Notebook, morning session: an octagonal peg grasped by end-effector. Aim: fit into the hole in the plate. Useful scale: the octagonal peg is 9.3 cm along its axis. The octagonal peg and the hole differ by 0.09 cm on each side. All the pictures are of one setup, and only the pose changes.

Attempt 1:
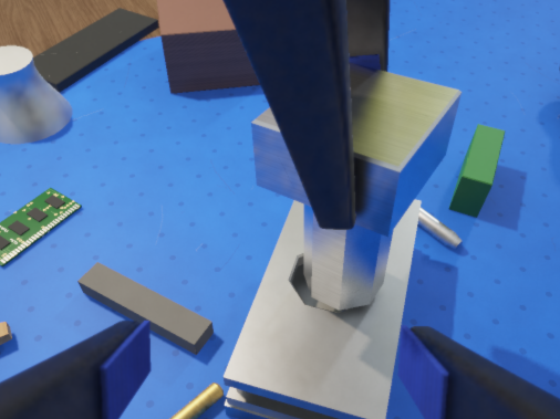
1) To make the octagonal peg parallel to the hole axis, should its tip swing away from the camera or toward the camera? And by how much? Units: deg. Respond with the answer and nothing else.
Away, 2.9°
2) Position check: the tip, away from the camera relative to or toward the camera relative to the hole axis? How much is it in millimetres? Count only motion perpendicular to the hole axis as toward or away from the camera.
Toward, 1.8 mm
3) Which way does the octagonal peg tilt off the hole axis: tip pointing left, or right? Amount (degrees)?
Right, 3.9°
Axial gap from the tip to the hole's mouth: 1.6 mm

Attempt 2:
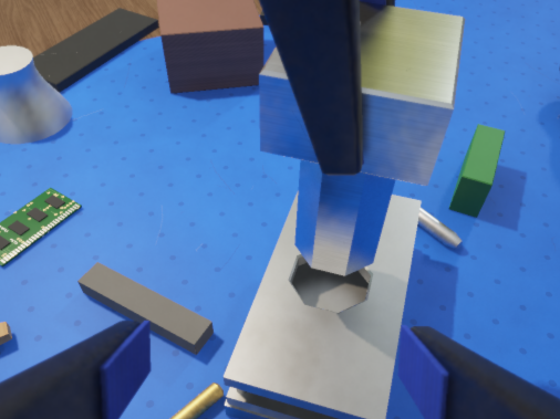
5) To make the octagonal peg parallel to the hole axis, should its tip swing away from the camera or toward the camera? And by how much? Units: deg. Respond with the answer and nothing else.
0.0°
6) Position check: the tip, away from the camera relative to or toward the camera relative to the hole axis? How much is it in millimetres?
0.0 mm
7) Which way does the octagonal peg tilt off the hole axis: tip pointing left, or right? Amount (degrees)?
0.0°
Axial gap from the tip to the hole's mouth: 24.9 mm

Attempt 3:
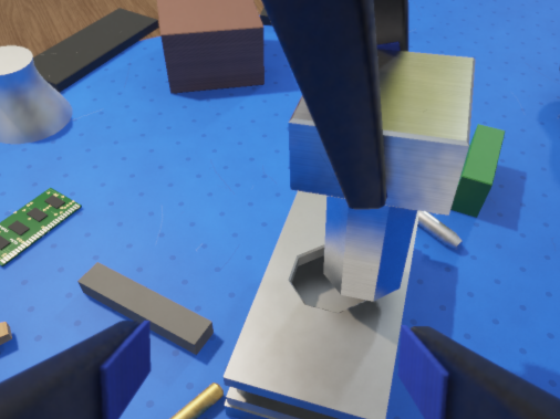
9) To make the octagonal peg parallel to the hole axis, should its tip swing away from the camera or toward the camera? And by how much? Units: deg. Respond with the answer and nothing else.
Away, 2.0°
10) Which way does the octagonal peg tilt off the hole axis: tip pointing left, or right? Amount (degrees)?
Right, 4.0°
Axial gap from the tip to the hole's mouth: 9.4 mm

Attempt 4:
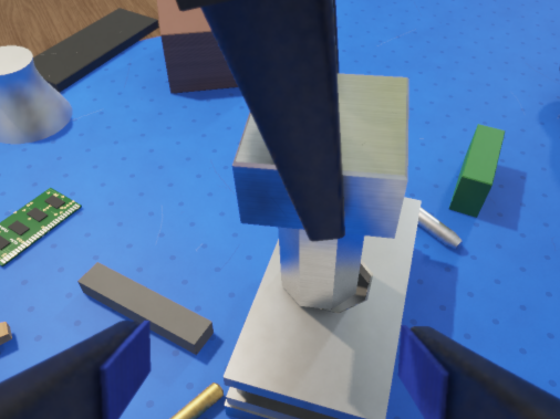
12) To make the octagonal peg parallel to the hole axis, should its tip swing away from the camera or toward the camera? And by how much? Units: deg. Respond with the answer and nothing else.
Toward, 2.1°
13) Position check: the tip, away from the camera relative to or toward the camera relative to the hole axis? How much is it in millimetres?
Toward, 2.7 mm
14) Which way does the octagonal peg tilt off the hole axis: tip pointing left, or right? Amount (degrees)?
Right, 3.1°
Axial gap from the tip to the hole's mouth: 1.3 mm

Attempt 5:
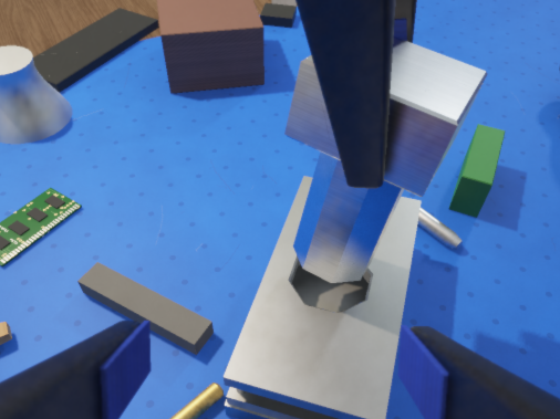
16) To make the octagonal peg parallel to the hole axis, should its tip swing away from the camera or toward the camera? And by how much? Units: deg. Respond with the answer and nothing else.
Away, 8.5°
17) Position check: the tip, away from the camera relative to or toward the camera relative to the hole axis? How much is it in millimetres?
Away, 4.0 mm
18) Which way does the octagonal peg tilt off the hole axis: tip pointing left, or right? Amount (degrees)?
Left, 8.3°
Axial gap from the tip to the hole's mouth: 11.0 mm
